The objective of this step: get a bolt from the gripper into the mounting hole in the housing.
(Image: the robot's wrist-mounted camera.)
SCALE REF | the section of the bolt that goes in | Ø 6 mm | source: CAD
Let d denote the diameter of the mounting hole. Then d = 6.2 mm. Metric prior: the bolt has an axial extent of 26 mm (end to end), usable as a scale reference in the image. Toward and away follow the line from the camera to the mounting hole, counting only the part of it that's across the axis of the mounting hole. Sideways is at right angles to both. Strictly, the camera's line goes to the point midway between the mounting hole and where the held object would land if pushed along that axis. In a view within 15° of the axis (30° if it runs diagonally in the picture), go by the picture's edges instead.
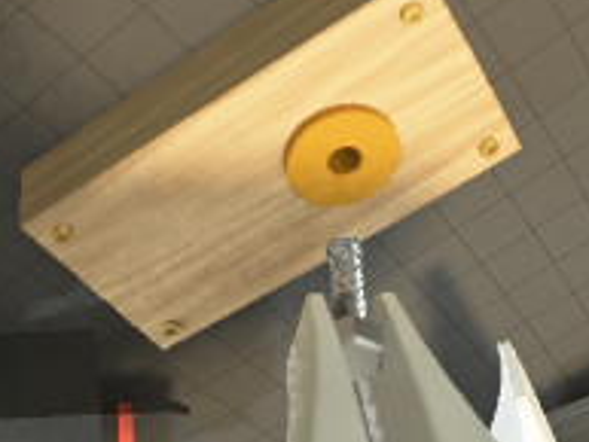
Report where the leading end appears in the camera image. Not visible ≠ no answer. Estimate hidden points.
[343, 246]
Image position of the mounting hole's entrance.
[345, 162]
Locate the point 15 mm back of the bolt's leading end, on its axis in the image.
[349, 310]
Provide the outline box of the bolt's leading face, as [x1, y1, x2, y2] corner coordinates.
[327, 233, 360, 258]
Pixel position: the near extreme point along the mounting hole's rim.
[340, 149]
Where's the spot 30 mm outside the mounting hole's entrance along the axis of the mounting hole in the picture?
[393, 287]
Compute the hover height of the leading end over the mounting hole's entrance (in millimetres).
10.7
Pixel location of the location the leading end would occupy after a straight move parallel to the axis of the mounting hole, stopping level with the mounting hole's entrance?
[329, 205]
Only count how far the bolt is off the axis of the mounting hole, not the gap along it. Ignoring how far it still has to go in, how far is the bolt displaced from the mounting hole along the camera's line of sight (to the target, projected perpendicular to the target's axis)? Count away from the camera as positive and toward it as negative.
+8.0 mm
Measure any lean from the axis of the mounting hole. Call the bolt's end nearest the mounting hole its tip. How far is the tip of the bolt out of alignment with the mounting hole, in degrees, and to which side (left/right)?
9 degrees, right
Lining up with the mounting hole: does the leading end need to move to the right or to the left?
Right
